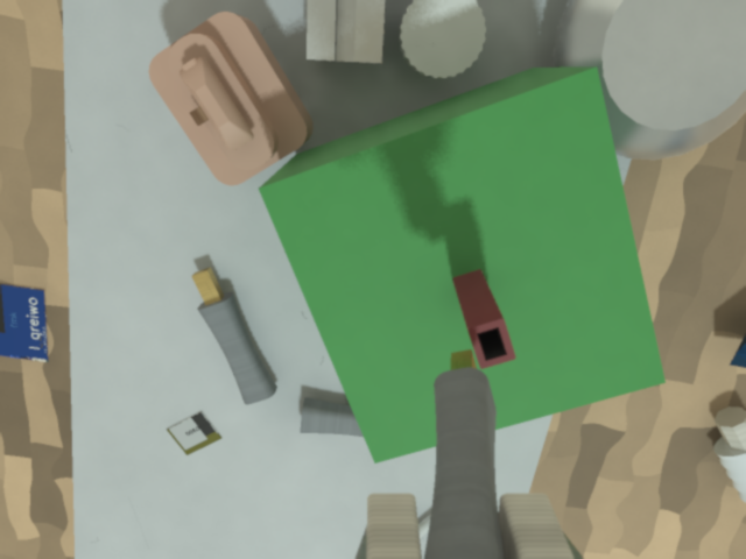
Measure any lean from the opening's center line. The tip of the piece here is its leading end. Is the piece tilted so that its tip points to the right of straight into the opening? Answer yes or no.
yes
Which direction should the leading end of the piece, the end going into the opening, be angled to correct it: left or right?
left
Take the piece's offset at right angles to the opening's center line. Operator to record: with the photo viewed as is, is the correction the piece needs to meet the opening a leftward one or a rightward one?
Rightward
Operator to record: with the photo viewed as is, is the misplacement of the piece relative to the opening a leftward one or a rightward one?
Leftward
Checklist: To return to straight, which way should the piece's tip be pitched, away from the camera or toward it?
The tip should be pitched 2.2° away from the camera.
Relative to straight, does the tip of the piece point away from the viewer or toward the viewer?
toward
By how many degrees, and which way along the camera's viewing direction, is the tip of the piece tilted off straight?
2.2° toward the camera
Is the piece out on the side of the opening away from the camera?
Yes
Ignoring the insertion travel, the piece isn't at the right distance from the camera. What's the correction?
Bring it closer to the camera.
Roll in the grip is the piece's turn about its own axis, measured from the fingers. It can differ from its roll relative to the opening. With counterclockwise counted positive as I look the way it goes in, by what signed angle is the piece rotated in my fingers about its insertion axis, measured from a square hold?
17.1°
